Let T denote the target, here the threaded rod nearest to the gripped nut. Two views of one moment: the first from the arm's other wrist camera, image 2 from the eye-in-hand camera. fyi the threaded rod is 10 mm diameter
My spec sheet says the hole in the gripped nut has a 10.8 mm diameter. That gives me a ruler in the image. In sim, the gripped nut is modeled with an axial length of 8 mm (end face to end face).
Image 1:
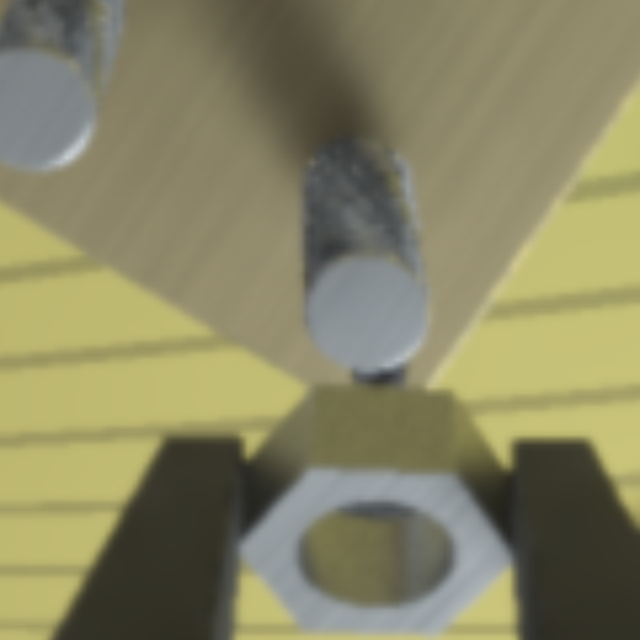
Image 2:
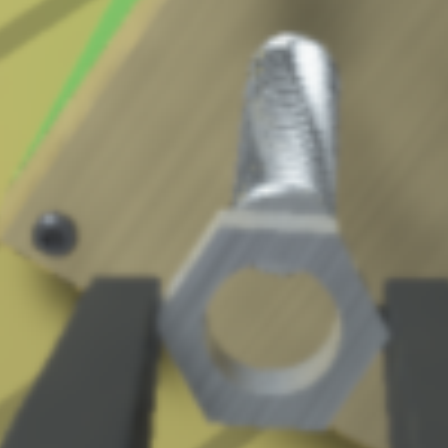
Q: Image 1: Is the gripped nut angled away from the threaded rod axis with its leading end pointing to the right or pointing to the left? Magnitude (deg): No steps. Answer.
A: right, 4°

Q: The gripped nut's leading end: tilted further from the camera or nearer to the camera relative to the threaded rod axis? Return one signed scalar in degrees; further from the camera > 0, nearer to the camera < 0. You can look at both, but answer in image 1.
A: -21

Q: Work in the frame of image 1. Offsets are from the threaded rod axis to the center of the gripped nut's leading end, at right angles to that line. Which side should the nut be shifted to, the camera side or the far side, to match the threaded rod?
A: The camera side, 4.2 mm.

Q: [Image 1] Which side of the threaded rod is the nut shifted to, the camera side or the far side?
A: The far side, 4.2 mm.
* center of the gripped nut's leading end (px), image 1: [376, 466]
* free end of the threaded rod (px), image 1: [367, 313]
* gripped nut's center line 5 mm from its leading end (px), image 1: [376, 518]
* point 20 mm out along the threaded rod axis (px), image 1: [376, 415]
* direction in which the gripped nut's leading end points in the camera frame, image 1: [-0.01, -0.52, 0.85]
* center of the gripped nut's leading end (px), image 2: [271, 307]
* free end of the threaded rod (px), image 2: [281, 232]
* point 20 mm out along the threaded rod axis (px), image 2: [272, 354]
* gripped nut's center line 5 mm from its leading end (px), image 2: [271, 320]
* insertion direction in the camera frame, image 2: [0.02, -0.32, 0.95]
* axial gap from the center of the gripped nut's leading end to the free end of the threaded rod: 19.3 mm
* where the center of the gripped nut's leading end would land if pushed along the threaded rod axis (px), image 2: [281, 193]
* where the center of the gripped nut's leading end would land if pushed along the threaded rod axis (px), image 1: [368, 364]
